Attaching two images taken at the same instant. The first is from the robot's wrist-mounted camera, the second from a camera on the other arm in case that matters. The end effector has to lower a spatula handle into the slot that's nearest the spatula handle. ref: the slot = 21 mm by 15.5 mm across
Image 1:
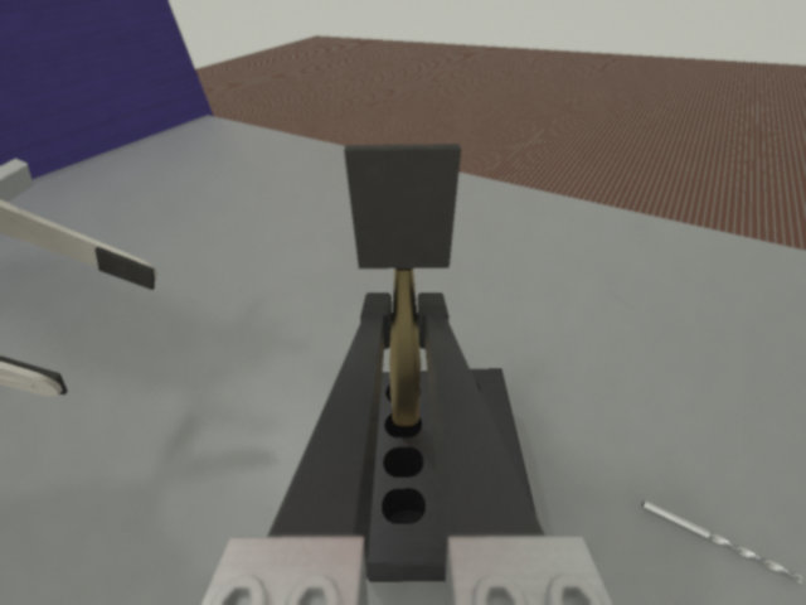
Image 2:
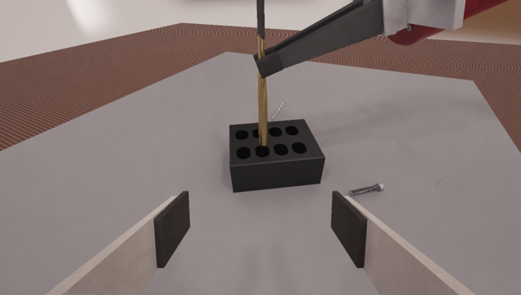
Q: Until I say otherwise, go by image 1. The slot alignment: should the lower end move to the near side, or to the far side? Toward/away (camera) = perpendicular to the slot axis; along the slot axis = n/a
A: Far side
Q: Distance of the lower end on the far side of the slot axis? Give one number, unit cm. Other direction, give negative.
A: -0.19
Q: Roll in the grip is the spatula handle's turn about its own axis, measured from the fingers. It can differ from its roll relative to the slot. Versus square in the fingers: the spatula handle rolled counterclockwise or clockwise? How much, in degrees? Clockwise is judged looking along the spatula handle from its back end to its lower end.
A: 0 degrees
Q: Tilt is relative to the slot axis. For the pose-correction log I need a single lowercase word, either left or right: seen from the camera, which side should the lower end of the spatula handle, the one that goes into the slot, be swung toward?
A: right
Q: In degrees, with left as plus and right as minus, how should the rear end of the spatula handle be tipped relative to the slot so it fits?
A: +3°
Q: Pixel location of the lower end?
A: (405, 421)
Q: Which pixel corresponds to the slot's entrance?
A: (403, 424)
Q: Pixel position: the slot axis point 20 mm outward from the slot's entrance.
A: (401, 405)
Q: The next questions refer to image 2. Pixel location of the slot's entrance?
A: (262, 151)
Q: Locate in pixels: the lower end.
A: (263, 145)
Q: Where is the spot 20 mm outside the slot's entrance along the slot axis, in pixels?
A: (261, 135)
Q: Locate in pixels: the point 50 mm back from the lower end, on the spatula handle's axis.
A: (262, 101)
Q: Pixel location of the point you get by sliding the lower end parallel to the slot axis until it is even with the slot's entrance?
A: (263, 149)
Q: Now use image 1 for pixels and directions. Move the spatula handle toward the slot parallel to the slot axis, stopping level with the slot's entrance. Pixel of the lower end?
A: (406, 427)
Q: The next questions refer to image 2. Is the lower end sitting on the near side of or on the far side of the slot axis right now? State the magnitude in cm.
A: Far side, 0.19 cm
